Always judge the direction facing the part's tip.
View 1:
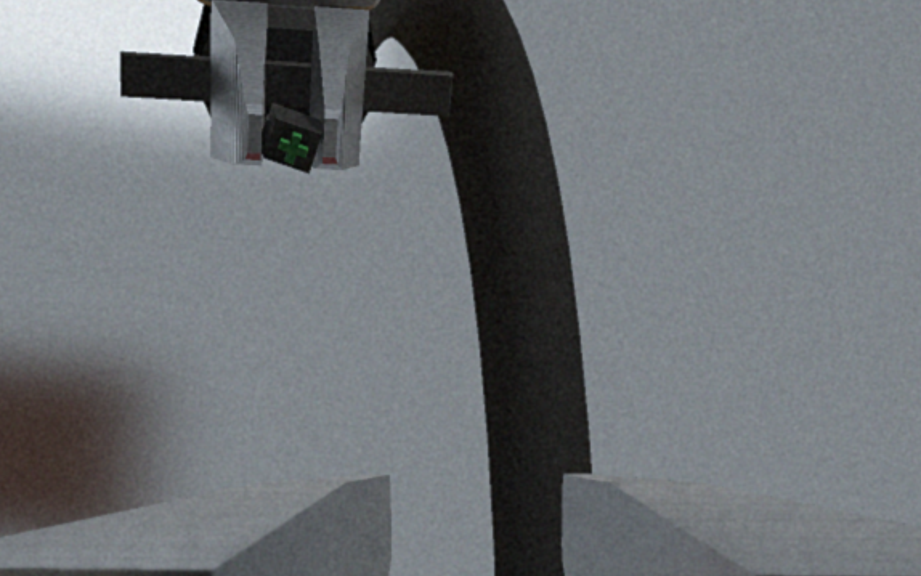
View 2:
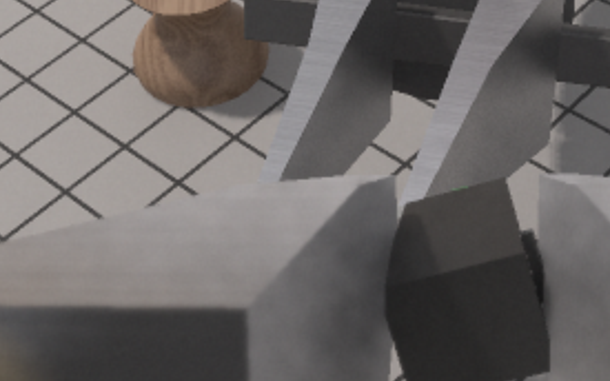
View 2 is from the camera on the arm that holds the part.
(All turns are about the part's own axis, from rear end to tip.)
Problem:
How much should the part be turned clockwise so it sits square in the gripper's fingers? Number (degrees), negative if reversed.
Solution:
-15

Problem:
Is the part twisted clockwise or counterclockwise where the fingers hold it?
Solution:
Clockwise
